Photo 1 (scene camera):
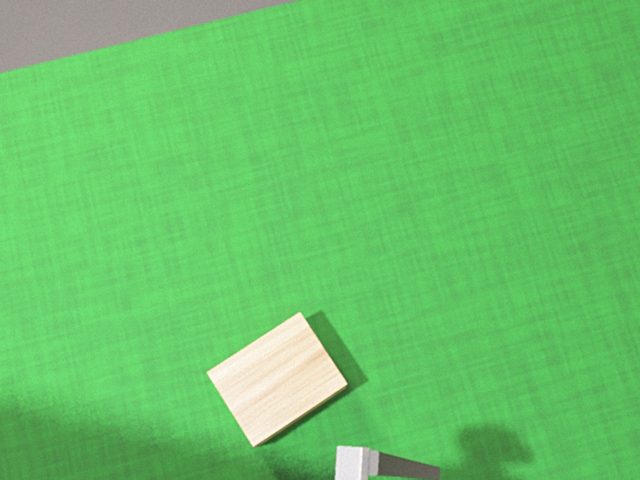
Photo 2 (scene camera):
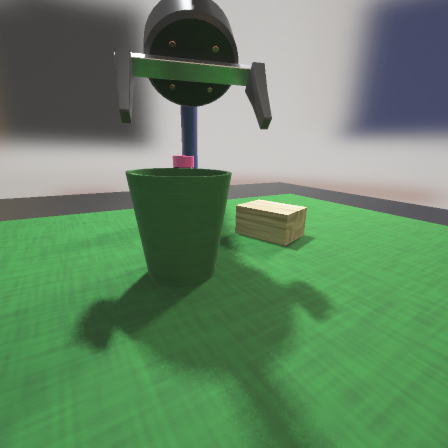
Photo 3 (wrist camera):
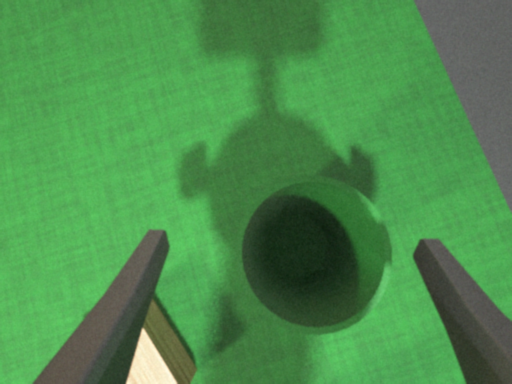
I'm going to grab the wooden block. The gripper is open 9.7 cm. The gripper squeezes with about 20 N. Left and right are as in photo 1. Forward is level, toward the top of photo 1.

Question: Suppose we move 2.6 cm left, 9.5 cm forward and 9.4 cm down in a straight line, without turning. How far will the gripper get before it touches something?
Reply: About 7.0 cm
